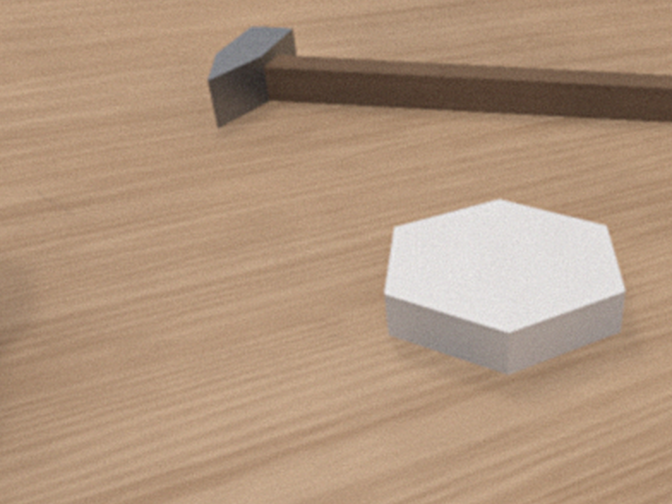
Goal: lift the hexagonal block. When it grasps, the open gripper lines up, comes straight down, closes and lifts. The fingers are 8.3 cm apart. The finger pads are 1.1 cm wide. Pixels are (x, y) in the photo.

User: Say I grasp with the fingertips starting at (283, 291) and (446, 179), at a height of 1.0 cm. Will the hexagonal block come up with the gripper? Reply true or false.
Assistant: false
